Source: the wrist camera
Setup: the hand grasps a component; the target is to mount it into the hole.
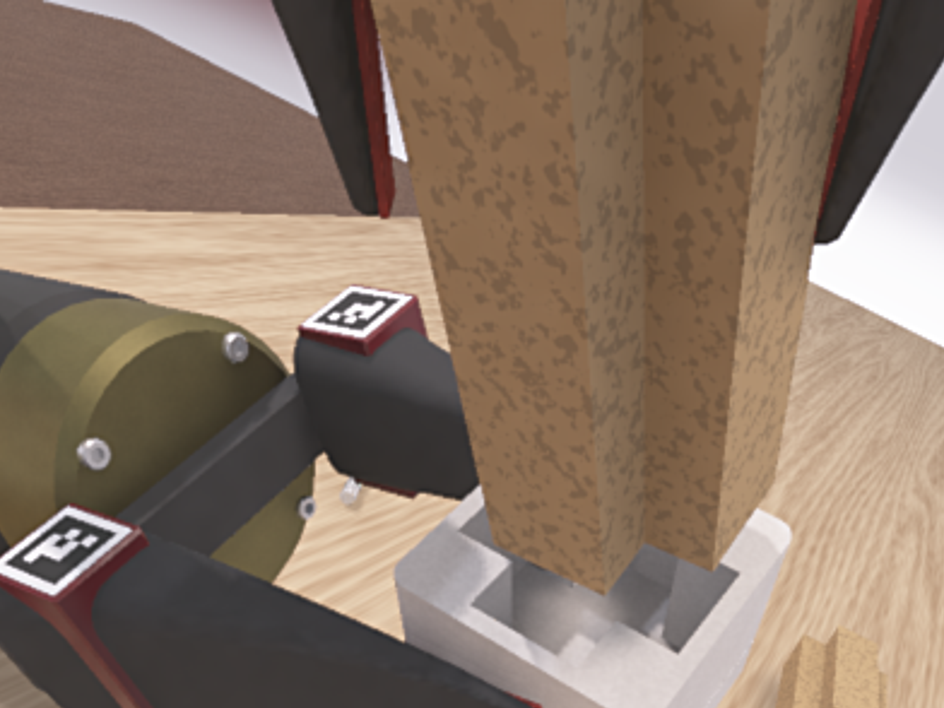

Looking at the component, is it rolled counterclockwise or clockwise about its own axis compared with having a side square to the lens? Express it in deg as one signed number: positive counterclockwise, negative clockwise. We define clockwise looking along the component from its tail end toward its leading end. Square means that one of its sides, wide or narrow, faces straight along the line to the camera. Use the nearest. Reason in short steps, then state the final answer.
Across its leading end, its midline runs from (511, 430) to (744, 526)
Square to the camera, that would run from (488, 482) to (759, 469)
So it's rolled about 32° clockwise
Final answer: -32
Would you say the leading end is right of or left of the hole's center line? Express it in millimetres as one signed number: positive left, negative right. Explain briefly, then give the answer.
Leading end at (622, 476), hole at (598, 551)
Gap along the axis ≈ 11.5 mm
Pushed straight in, it lands at (614, 536)
Its miss has a component of 14.2 px right
Scale that way ≈ 7.06 px/mm
Offset = 14.2 / 7.06 = 2.0 mm
Final answer: -2.0
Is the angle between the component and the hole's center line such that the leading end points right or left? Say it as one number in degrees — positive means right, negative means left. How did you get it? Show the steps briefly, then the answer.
Leading end at (622, 476)
50 mm back along its center line: (608, 48)
If it were straight, that would be at (679, 34)
The difference has a component of 69.2 px left
At about 11.85 px/mm, that's 69.2 / 11.85 = 5.8 mm
Its tail end leans asin(5.8 / 50) = 7° that way, so its leading end points right
Final answer: 7
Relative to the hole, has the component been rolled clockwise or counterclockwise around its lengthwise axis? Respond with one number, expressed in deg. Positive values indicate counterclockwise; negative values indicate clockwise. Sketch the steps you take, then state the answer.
Across its leading end, its midline runs from (511, 430) to (744, 526)
Matched to the hole, that would run from (513, 428) to (742, 529)
So it's rolled about 1° counterclockwise
Final answer: 1
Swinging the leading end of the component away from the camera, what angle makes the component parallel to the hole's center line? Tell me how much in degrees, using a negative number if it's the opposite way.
-3
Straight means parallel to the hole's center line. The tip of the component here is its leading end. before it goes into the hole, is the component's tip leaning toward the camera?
no
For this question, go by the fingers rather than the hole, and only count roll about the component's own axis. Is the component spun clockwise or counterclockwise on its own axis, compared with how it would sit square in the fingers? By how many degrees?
31° clockwise
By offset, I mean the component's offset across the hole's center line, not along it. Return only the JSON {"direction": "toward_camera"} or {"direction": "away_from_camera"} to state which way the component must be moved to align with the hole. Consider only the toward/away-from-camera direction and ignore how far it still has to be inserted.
{"direction": "toward_camera"}
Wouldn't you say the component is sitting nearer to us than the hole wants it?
No
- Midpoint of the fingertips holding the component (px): (597, 219)
